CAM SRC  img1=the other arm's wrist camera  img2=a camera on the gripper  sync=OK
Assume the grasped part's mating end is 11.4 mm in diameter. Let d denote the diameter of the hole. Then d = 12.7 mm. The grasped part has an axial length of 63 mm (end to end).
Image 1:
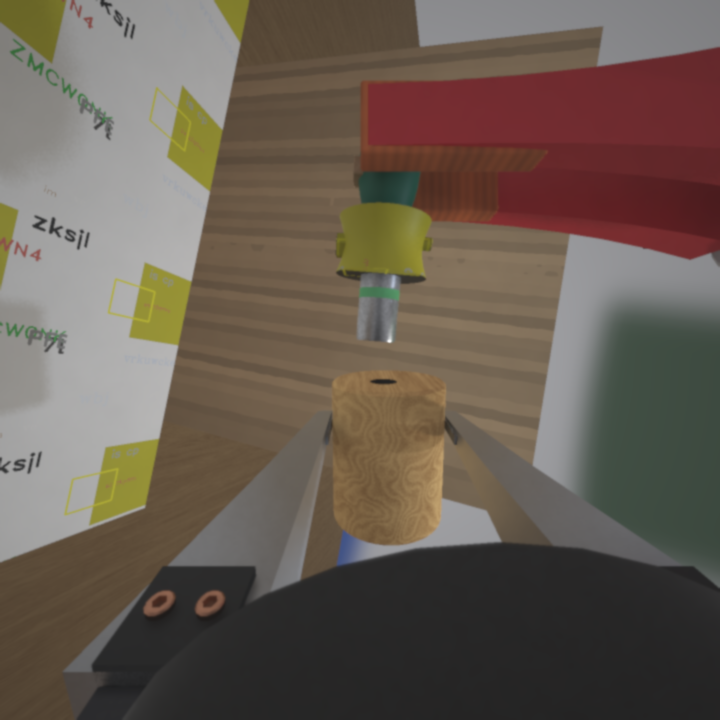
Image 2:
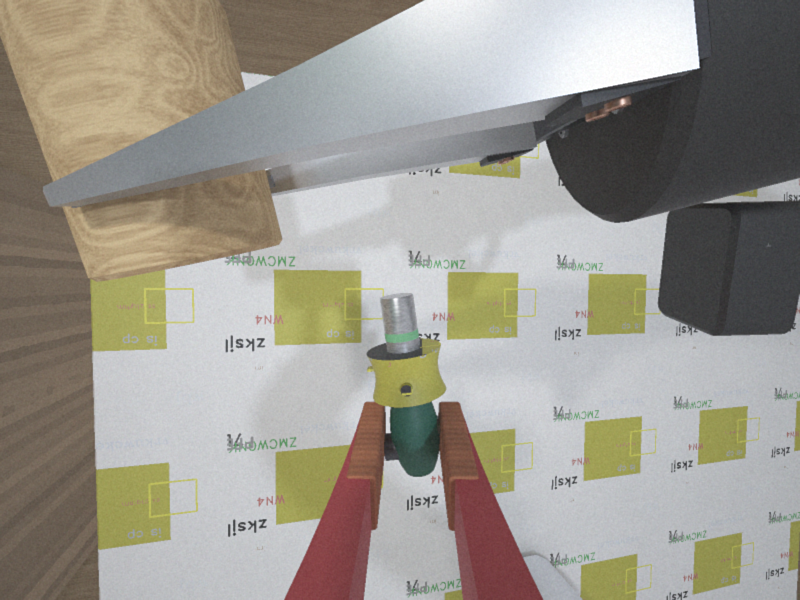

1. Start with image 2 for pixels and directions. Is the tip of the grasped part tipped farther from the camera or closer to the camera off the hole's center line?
farther
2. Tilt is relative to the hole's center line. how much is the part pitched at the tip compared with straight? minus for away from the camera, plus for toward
-3°
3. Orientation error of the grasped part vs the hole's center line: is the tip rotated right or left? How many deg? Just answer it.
4 deg right
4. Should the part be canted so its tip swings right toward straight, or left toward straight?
Left
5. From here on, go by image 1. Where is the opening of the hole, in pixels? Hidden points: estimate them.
[383, 381]
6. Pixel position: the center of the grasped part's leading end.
[375, 340]
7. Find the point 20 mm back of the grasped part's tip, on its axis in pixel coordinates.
[381, 270]
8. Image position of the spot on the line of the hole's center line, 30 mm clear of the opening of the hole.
[384, 316]
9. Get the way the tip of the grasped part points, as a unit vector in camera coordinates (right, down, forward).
[-0.08, 0.99, 0.10]
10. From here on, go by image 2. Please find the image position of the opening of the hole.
[213, 257]
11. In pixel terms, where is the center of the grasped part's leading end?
[396, 295]
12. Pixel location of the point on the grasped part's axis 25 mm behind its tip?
[406, 367]
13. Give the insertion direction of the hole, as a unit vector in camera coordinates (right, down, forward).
[-0.18, -0.96, -0.21]
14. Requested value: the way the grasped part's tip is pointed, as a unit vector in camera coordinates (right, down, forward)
[-0.13, -0.98, -0.14]
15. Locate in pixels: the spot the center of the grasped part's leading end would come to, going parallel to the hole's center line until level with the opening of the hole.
[382, 224]
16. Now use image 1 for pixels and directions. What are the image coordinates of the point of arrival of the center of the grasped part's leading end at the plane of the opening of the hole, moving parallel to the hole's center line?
[375, 419]
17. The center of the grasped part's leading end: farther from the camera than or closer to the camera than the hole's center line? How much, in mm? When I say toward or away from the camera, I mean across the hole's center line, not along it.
54.4 mm closer
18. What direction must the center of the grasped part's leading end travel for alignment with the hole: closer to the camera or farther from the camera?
farther
